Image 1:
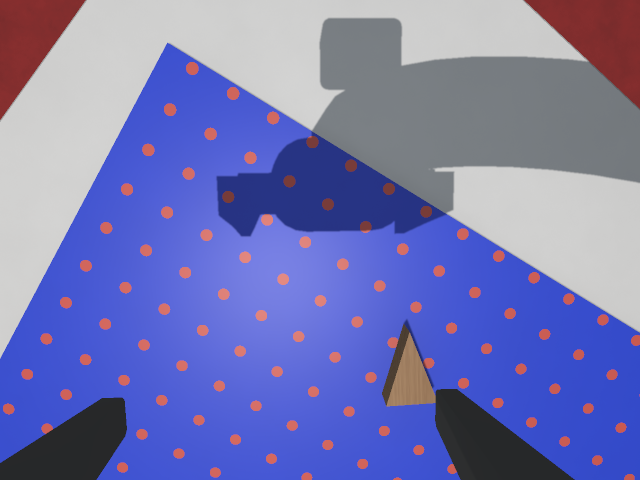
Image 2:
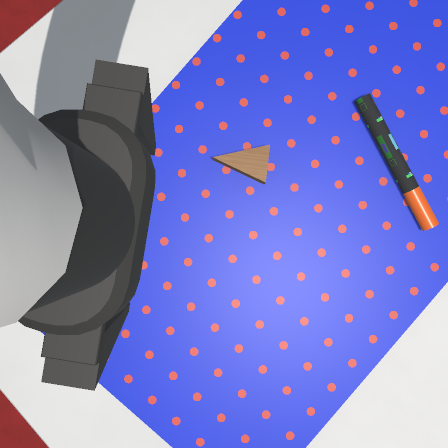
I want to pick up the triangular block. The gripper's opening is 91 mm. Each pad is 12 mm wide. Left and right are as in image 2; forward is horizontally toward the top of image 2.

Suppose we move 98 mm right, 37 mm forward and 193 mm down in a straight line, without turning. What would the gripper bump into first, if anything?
The triangular block
